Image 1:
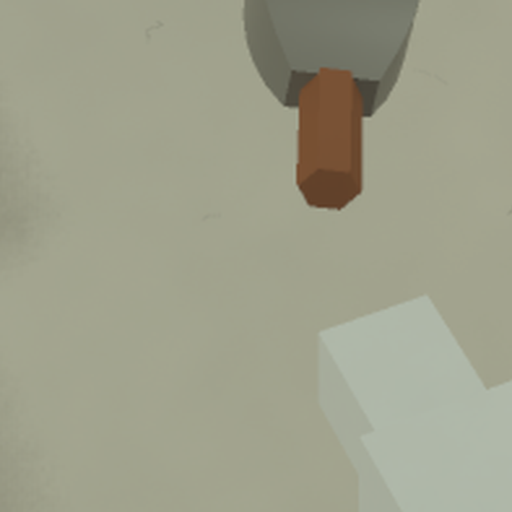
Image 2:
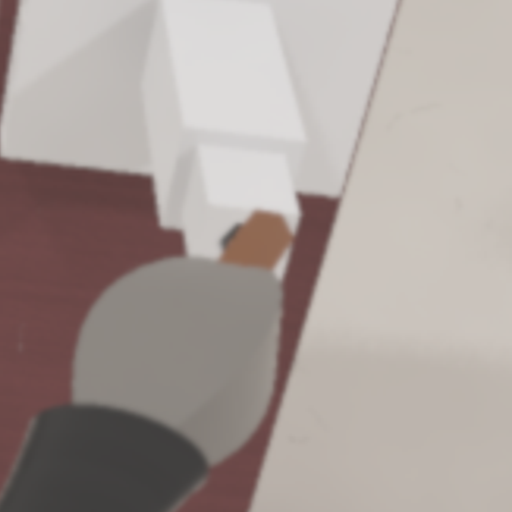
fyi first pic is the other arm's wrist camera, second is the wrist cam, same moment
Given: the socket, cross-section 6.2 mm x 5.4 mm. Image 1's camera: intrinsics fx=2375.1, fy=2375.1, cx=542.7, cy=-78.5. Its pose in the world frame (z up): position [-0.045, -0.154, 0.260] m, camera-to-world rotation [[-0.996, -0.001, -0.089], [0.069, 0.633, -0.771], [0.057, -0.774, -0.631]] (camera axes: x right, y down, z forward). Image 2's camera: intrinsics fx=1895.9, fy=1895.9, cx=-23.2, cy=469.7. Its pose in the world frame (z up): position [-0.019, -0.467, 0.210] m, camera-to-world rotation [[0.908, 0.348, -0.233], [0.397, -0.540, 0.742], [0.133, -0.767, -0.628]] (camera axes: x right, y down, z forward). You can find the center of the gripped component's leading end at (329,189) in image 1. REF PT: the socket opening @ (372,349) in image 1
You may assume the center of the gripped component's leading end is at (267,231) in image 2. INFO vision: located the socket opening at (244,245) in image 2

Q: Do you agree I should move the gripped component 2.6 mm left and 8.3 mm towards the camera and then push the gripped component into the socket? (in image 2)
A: Not yet. That move goes the wrong way. Tilt the gripped component's back end 22.1° right and 10.9° away from the camera, pivoting on its leading end. Turn it 9.2° clockwise, as seen from its back end. Move the gripped component 2.6 mm left and 8.3 mm away from the camera. Then slide it straight in.
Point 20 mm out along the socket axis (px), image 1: (281,195)
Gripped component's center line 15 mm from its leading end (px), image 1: (332,69)
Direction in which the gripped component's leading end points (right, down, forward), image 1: [0.05, 0.65, -0.76]
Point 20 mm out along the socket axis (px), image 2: (266,353)
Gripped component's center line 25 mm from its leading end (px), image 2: (187,348)
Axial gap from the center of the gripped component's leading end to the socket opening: 11.1 mm
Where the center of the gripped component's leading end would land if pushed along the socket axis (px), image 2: (255,175)
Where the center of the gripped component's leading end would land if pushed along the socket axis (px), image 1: (382,277)
